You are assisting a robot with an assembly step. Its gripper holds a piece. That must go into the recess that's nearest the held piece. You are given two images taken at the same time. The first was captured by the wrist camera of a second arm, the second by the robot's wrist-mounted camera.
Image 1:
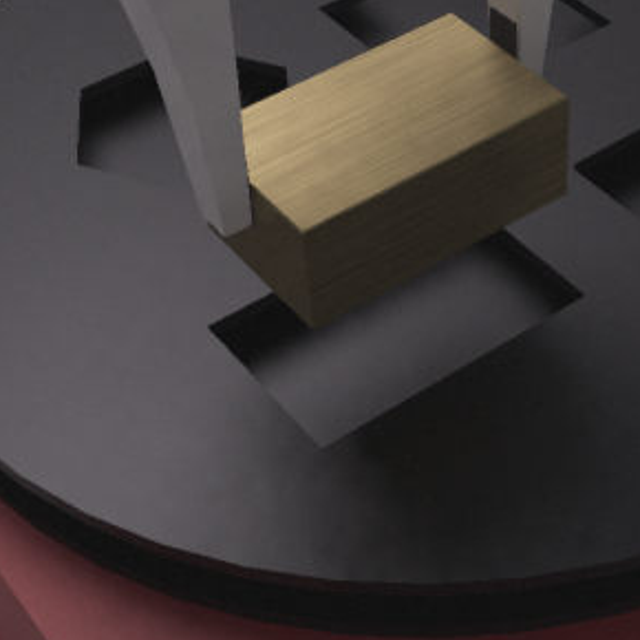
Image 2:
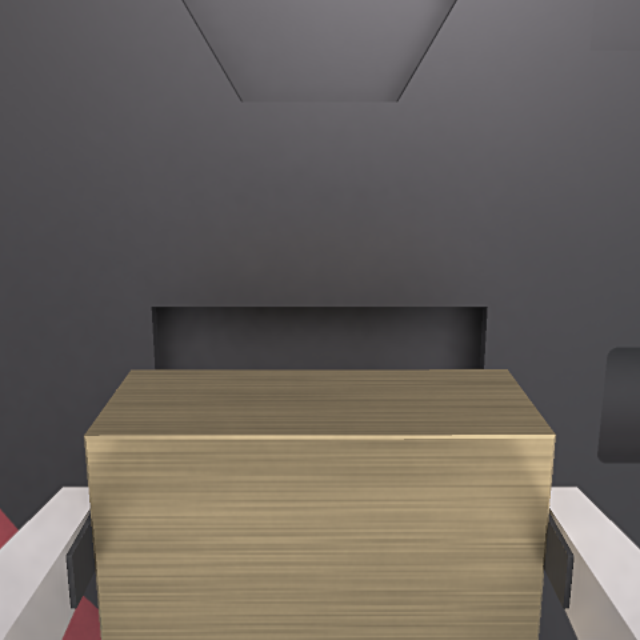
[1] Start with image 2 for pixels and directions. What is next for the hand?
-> It's lined up and straight, so slide it straight in.
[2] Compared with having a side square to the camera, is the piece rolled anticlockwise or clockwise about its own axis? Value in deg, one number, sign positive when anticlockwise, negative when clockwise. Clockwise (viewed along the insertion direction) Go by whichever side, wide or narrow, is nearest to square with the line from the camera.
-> 0
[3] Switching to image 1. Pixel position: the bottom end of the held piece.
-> (388, 211)
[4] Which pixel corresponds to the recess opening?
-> (396, 311)
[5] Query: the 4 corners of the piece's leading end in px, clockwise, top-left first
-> (209, 228), (454, 107), (567, 194), (313, 331)
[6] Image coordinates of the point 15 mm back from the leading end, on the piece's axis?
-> (384, 150)
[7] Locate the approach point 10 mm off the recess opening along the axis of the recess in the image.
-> (394, 275)
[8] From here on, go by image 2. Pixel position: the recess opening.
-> (319, 406)
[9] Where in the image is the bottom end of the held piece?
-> (319, 471)
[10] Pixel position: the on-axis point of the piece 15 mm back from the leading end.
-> (319, 523)
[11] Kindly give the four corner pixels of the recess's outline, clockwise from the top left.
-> (151, 306), (487, 306), (476, 499), (162, 499)
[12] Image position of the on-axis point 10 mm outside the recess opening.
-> (319, 428)
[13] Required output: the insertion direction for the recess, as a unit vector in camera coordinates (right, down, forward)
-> [0.00, -0.23, 0.97]
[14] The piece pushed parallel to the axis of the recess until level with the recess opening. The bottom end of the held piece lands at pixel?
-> (319, 405)
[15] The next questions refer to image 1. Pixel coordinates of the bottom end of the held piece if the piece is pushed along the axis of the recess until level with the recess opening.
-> (396, 310)
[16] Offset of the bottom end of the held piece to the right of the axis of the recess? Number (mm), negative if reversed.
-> 0
